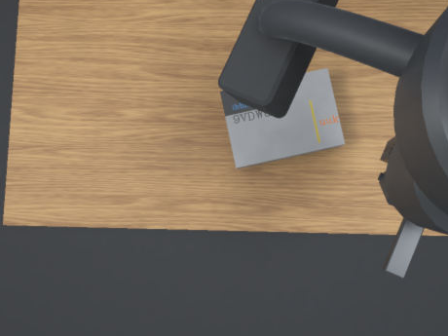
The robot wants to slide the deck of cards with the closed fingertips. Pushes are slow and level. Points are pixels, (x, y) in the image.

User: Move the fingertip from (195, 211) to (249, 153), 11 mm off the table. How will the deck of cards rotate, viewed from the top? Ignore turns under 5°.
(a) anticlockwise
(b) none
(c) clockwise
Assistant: b
